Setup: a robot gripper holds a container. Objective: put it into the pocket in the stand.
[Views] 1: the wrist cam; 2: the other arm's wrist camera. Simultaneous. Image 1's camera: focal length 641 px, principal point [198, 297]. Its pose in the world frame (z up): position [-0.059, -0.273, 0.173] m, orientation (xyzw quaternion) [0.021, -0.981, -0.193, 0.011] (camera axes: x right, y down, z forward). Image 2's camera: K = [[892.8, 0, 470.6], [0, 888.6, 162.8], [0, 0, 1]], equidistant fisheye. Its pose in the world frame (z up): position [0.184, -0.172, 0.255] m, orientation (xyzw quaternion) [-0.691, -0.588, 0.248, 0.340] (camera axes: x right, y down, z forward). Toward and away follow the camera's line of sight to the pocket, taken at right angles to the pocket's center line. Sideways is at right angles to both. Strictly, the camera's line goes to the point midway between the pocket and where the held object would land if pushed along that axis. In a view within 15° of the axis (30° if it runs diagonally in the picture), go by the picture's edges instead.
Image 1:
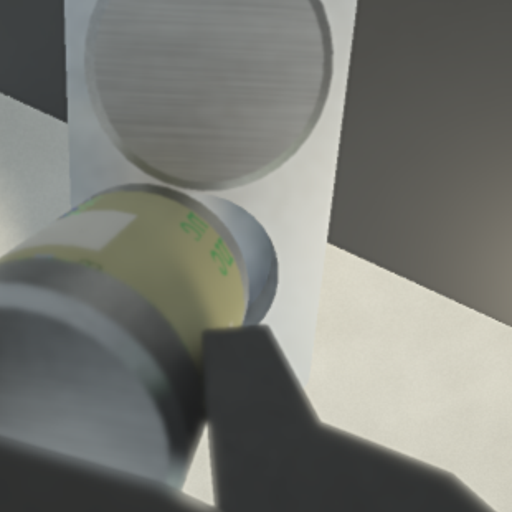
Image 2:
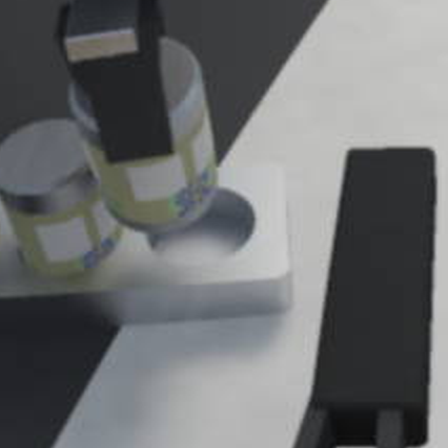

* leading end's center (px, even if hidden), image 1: [150, 280]
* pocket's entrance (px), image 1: [193, 277]
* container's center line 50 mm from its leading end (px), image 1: [48, 412]
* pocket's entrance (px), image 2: [200, 224]
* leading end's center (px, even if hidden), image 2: [160, 186]
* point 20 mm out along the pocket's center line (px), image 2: [192, 185]
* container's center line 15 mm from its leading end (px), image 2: [153, 161]
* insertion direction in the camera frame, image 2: [-0.06, 0.76, 0.65]
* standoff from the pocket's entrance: 29 mm
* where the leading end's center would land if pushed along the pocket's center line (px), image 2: [174, 244]
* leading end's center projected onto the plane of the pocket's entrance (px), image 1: [157, 239]
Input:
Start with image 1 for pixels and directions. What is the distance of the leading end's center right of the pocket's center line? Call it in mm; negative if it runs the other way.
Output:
-10
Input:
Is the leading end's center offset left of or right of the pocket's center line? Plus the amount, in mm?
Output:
left, 10 mm
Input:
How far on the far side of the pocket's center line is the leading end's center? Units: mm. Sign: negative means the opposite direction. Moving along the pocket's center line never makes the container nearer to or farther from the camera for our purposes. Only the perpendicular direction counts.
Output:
-9
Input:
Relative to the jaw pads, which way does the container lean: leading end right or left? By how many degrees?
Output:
right, 15 degrees
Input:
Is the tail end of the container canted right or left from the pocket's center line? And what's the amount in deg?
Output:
left, 13 degrees
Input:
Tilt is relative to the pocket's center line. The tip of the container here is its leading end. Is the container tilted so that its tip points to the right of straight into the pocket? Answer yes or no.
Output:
yes
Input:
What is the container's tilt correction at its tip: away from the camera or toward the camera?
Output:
The tip needs 2° away from the camera.
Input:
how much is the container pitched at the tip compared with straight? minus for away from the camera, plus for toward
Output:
+2°
